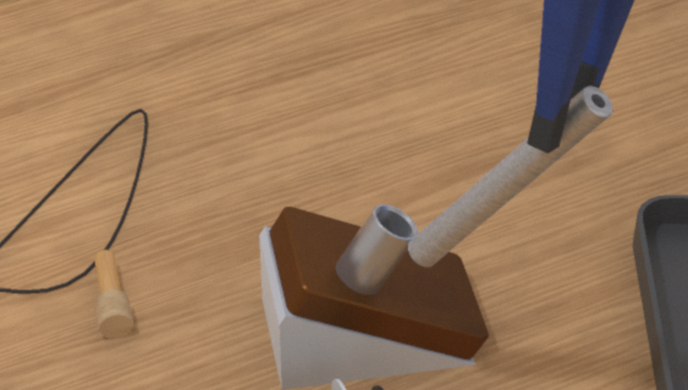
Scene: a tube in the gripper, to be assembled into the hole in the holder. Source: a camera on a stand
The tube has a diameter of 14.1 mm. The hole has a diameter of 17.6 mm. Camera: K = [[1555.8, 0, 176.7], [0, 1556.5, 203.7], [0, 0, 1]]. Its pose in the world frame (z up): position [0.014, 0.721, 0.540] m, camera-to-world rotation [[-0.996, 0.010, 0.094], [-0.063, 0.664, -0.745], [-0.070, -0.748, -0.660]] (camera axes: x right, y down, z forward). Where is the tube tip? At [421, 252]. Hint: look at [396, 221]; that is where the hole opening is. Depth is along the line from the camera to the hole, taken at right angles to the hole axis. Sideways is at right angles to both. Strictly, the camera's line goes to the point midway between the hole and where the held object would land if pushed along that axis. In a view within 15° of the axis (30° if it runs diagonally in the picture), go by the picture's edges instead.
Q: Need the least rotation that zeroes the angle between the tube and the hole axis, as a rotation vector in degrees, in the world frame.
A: [13, 4, 7]
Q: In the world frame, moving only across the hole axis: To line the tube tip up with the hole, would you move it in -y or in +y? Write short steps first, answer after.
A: Move right ≈ -16.7 mm, along [-0.81, 0.43, -0.40]
Move away from the camera ≈ 15.1 mm, along [-0.34, -0.90, -0.27]
y: -16.7 × 0.43 + 15.1 × -0.9 = -20.8 mm
So: -y
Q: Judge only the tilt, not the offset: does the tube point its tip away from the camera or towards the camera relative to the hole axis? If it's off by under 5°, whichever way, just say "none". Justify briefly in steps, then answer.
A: If it were straight, the tube would be seen about 59° from end-on
It's seen about 48° from end-on
Its rear end leans 59 - 48 = 11° towards the camera, so its tip points away from the camera
So: away
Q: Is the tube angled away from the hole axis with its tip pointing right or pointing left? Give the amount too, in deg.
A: 10° left
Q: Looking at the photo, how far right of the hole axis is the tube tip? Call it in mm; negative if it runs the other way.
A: 16.7
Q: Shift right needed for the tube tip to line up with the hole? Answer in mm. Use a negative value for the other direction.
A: -16.7
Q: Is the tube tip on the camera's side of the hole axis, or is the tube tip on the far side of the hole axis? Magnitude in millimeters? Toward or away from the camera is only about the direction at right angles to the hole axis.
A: 15.1 mm to the camera's side
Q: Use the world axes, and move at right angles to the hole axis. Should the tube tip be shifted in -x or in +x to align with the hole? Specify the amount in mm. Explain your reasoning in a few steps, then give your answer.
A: Move right ≈ -16.7 mm, along [-0.81, 0.43, -0.40]
Move away from the camera ≈ 15.1 mm, along [-0.34, -0.90, -0.27]
x: -16.7 × -0.81 + 15.1 × -0.34 = 8.4 mm
So: 8.4 mm +x
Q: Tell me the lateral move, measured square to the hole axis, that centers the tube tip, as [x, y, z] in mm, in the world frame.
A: [8.4, -20.7, 2.6]
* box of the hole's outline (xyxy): [378, 207, 413, 236]
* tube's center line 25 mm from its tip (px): [456, 223]
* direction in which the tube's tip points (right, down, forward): [-0.46, 0.51, 0.73]
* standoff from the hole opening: 3.6 mm
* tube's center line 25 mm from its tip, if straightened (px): [452, 211]
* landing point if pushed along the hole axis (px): [417, 258]
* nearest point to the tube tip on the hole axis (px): [400, 215]
